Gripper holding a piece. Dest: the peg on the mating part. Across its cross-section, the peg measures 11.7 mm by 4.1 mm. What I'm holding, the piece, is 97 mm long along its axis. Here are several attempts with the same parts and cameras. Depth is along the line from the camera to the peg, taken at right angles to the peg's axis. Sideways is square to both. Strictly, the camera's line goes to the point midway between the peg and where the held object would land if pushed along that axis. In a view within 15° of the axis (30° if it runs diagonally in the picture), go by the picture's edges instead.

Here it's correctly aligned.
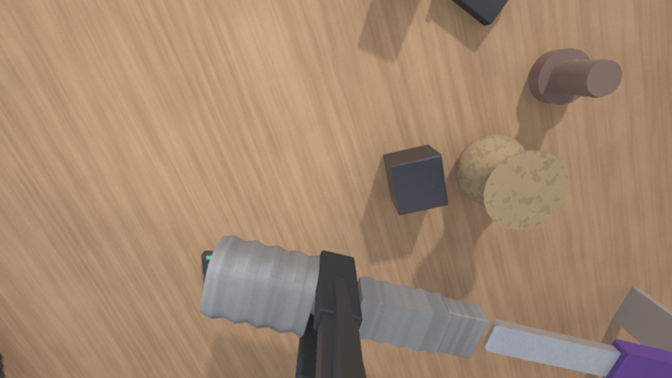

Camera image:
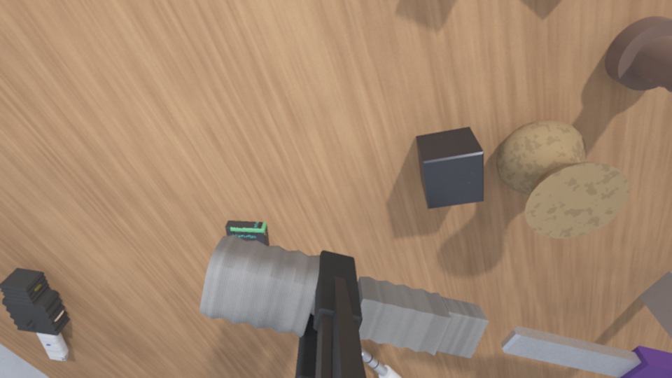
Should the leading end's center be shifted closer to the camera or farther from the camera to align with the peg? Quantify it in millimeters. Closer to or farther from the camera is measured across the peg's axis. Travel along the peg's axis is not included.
0.0 mm
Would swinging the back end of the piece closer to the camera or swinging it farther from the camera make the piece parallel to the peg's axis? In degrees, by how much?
0°

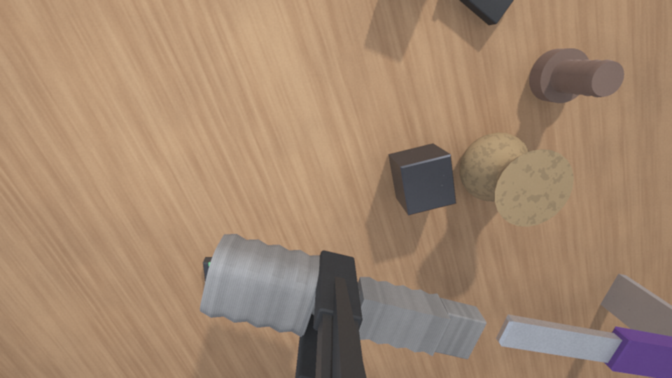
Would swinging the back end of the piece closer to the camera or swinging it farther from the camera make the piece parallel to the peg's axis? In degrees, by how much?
2° closer

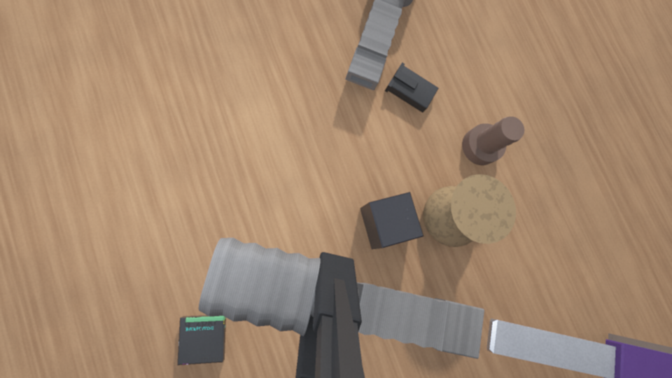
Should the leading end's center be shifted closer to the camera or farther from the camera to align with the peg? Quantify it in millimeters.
0.0 mm
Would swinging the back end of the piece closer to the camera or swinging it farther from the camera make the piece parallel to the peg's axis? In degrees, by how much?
0°

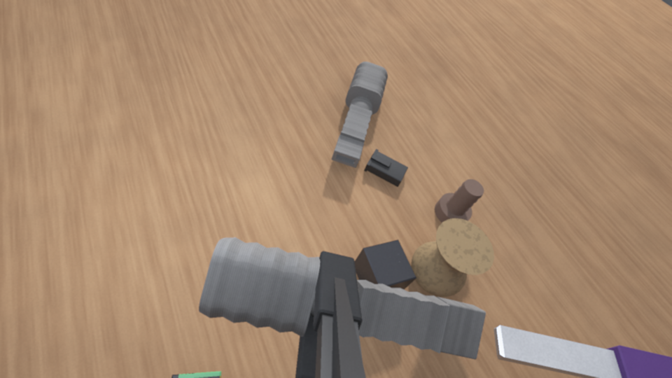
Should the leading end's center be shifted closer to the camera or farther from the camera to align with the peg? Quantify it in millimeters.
4.3 mm farther
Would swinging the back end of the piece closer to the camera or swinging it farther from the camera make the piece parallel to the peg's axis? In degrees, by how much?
0°

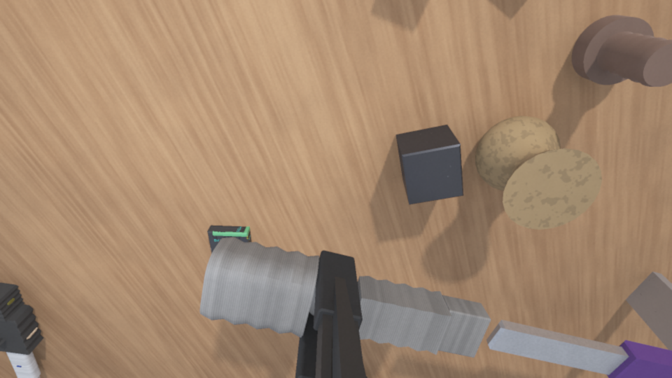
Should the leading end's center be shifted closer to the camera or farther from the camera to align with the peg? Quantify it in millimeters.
0.1 mm closer
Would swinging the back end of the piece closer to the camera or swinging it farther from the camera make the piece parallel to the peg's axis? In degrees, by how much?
2° closer

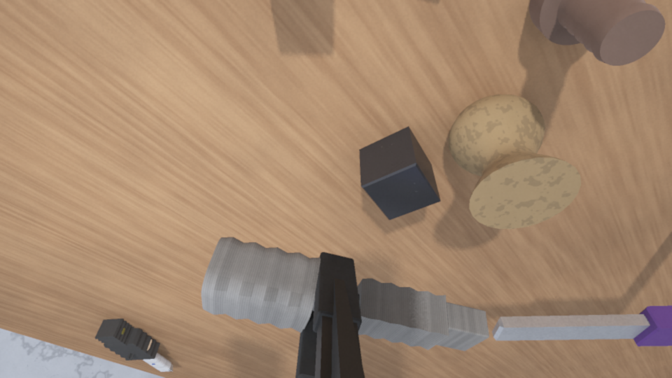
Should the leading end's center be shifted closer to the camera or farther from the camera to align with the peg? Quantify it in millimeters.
1.5 mm farther
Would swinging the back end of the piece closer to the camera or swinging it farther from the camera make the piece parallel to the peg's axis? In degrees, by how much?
15° farther

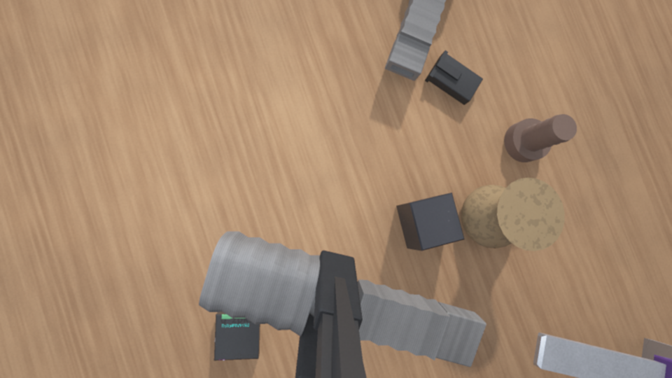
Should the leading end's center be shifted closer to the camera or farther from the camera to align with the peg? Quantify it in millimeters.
5.5 mm closer
